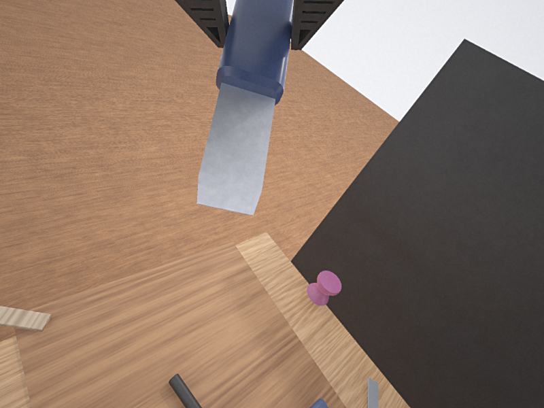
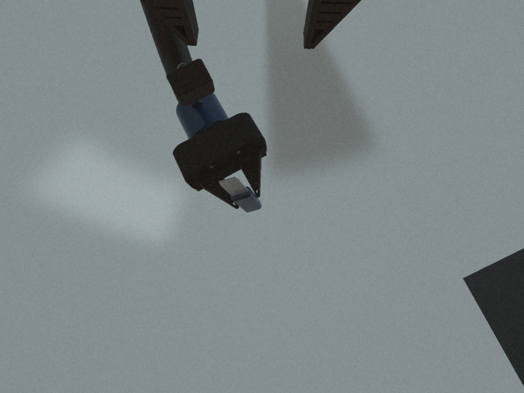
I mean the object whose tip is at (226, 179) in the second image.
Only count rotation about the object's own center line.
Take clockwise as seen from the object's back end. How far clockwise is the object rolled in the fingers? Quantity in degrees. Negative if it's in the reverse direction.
-16
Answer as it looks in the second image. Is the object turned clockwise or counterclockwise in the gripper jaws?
clockwise
